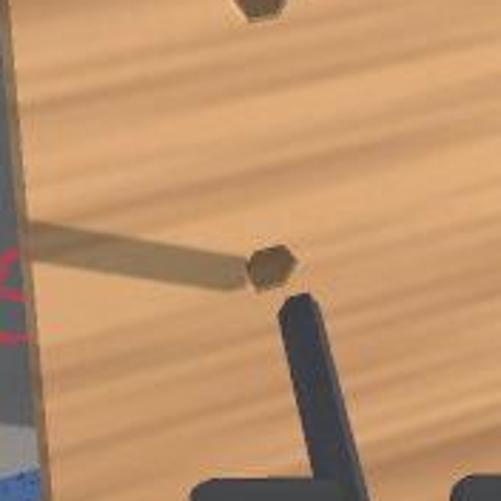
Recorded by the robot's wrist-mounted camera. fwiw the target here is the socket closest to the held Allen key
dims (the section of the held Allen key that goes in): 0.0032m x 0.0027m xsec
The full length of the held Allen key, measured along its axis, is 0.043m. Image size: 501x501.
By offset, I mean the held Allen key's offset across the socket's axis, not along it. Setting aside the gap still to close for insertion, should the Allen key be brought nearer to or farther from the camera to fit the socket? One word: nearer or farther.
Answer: nearer
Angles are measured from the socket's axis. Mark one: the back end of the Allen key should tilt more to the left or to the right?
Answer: right
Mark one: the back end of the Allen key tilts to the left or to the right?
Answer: left
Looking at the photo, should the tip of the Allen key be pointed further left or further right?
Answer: It should be pointed further left.
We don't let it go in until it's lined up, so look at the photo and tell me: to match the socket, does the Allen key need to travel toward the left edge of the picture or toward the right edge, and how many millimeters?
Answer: Toward the left edge, 1.2 mm
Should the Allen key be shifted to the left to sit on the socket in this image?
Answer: Yes
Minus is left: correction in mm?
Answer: -1.2 mm
